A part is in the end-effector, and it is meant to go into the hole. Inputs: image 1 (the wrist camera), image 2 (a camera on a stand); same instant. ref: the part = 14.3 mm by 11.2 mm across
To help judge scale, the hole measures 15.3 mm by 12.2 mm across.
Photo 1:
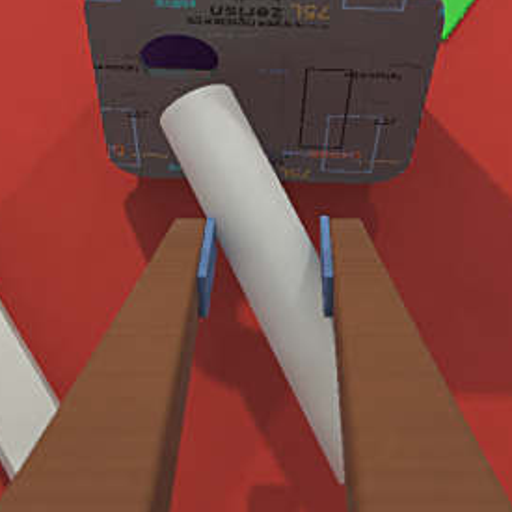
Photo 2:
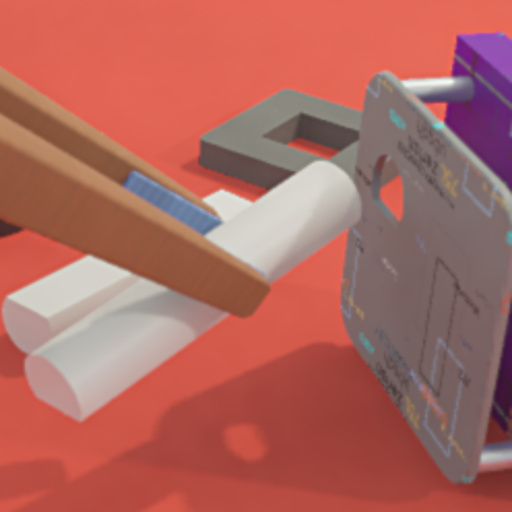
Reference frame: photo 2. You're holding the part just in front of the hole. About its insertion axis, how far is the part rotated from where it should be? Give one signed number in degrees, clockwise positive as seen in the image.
-3°

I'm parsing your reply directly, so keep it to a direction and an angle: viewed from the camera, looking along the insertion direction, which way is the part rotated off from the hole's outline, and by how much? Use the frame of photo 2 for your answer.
counterclockwise 3°

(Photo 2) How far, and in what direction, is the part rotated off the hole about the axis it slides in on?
3 degrees counterclockwise

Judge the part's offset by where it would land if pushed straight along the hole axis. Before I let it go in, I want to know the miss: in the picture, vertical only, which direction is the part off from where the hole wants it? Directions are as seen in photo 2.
Up

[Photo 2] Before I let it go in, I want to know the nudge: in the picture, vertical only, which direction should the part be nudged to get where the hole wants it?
Down

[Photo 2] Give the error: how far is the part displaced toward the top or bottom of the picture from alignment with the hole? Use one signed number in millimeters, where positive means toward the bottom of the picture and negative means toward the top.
-0.6 mm

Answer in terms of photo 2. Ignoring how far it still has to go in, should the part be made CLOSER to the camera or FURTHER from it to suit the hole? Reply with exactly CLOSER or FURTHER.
FURTHER

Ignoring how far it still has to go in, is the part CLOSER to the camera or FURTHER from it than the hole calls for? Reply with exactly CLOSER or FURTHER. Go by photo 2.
CLOSER

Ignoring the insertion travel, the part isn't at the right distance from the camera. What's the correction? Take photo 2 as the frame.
Move it farther from the camera.

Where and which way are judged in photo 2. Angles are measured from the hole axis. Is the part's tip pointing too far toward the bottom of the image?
No

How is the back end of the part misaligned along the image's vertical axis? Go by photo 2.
Tilted down

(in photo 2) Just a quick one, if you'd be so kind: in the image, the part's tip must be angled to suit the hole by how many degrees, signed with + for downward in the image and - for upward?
+24°

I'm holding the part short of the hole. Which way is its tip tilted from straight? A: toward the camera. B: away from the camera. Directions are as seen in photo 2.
B

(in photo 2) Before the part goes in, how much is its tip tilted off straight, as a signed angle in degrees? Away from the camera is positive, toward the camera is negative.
+19°

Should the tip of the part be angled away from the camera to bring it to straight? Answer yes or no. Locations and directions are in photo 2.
no
